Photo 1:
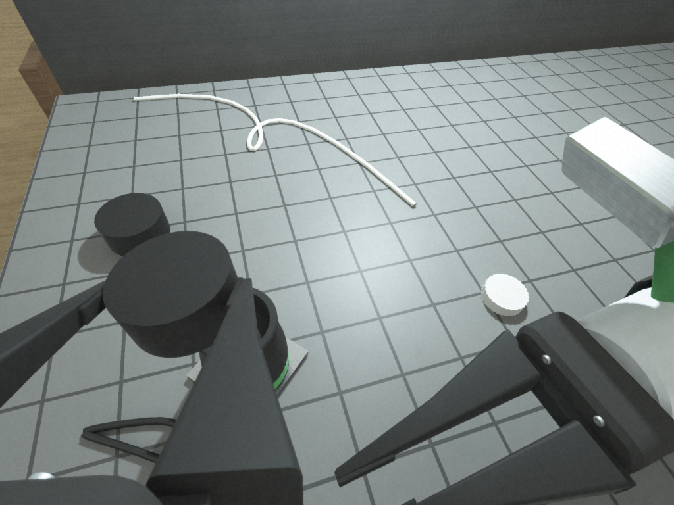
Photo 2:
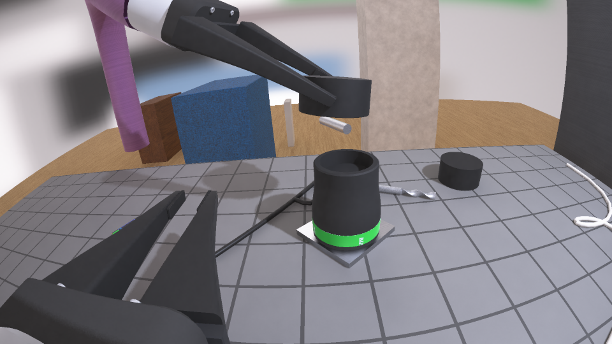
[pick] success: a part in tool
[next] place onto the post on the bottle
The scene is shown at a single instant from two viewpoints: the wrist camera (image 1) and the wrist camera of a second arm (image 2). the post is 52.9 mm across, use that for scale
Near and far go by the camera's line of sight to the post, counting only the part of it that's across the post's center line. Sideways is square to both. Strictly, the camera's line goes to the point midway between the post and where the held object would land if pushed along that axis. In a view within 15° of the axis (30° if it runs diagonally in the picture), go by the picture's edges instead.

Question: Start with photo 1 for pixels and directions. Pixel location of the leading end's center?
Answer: (188, 307)

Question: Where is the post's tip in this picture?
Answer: (234, 320)

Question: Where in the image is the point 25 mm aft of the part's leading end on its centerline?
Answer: (171, 277)

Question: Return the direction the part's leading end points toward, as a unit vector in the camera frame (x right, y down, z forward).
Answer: [0.04, 0.68, 0.73]

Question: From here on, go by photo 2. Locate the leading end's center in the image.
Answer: (333, 111)

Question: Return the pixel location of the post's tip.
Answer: (346, 160)

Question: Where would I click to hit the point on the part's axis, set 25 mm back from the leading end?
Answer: (335, 81)

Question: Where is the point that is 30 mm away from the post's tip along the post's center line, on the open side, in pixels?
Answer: (345, 124)

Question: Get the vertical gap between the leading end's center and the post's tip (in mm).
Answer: 35.8 mm

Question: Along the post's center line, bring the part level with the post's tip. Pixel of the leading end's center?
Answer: (335, 152)

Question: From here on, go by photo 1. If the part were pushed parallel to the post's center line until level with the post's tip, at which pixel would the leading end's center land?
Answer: (203, 337)

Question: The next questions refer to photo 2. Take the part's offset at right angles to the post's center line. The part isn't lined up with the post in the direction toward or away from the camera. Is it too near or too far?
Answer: Too far

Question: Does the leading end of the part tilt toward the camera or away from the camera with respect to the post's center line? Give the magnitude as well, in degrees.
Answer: Toward, 4.3°

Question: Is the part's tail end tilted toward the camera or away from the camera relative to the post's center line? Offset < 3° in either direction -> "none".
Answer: Away

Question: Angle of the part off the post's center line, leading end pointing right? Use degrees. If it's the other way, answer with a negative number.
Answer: -5.5

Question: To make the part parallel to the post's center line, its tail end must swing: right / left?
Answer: Left

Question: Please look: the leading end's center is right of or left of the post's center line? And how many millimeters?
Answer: Left, 8.8 mm

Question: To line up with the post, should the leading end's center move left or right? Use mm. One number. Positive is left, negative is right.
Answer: -8.8

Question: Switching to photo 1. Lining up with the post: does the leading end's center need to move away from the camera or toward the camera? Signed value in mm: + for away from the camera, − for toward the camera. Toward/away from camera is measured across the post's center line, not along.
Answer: 2.3

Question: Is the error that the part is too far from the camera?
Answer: No
